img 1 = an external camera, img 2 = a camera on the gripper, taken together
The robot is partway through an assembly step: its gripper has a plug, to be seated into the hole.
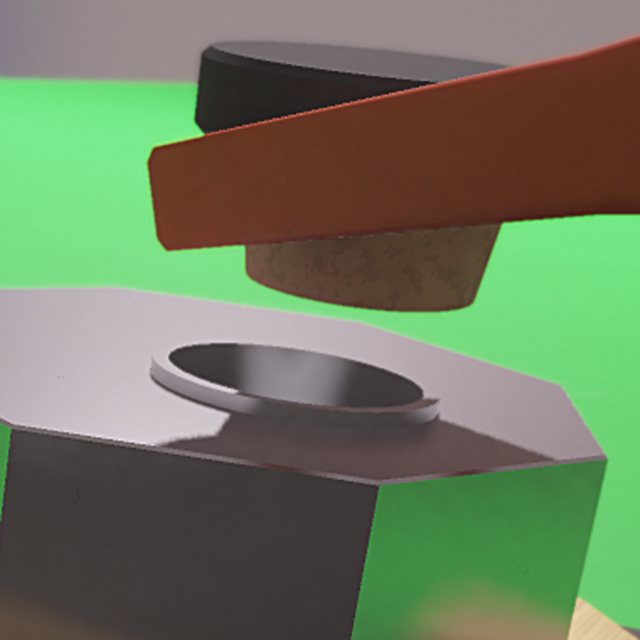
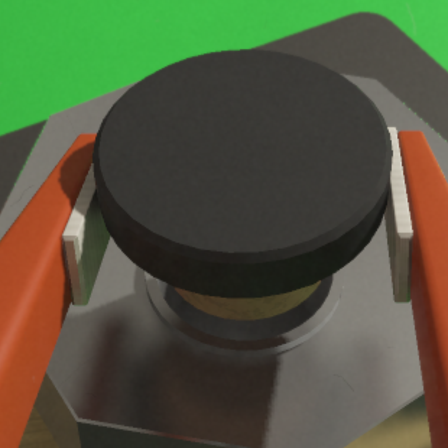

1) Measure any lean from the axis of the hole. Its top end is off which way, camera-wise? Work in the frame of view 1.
Toward the camera.
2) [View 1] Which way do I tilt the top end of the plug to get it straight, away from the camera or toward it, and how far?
Away from the camera, 3 degrees
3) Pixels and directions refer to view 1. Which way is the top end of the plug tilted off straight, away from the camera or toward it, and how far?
Toward the camera, 3 degrees
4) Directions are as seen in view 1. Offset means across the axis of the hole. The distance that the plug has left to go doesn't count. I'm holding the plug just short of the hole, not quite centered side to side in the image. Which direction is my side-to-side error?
Rightward.
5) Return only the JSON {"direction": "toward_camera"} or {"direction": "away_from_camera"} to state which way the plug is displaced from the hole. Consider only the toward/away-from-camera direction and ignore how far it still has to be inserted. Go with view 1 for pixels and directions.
{"direction": "toward_camera"}
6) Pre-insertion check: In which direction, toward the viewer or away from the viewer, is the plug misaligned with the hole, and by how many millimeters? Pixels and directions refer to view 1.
Toward the viewer, 3.7 mm
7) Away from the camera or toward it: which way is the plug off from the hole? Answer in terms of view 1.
toward
